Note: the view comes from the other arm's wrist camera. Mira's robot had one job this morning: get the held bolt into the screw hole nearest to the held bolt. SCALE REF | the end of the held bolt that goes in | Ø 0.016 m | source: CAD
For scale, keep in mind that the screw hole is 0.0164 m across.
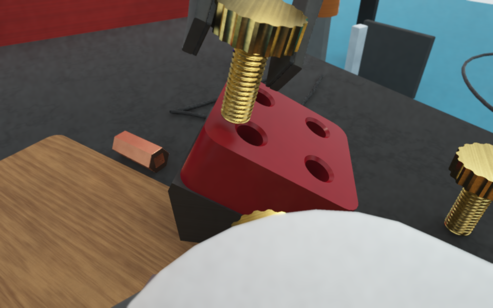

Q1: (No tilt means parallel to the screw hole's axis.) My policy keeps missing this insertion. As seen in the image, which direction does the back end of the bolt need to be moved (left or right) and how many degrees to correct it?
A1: Right, 13 degrees

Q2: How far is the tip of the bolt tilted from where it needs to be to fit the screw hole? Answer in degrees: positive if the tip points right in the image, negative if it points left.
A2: +13°

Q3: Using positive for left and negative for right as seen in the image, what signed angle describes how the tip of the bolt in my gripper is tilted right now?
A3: -13°

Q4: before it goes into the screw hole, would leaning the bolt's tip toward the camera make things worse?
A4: no

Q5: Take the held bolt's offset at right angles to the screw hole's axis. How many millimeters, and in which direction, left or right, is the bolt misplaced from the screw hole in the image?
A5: 12.2 mm, left

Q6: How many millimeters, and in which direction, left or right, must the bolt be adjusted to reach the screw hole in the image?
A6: 12.2 mm, right

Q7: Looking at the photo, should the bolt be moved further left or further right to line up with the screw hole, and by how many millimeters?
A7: Further right, 12.2 mm

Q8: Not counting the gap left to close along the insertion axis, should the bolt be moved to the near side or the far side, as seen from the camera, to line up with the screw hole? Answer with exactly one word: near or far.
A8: far

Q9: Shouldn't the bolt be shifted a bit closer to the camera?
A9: No
